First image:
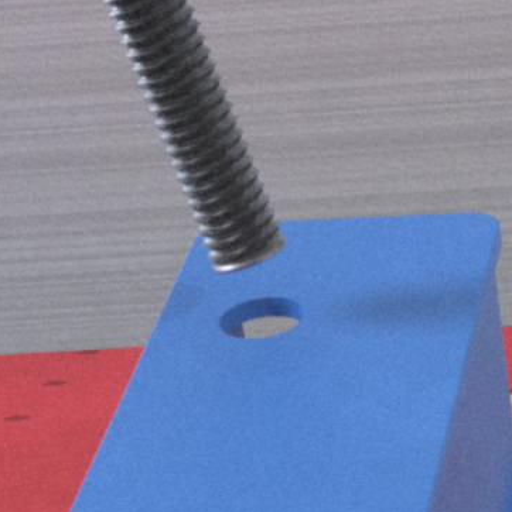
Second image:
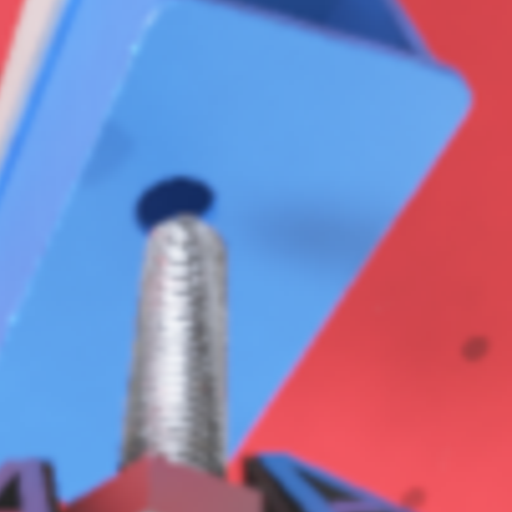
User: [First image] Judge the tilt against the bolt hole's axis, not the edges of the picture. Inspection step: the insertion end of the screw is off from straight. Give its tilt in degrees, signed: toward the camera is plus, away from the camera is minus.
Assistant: 11°
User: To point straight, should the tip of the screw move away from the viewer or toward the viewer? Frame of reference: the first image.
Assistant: away
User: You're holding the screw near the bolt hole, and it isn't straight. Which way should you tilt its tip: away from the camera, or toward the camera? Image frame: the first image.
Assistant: away
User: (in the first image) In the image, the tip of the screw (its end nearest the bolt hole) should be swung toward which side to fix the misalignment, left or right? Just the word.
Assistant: left
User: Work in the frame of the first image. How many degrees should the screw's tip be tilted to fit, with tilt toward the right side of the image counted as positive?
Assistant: -12°
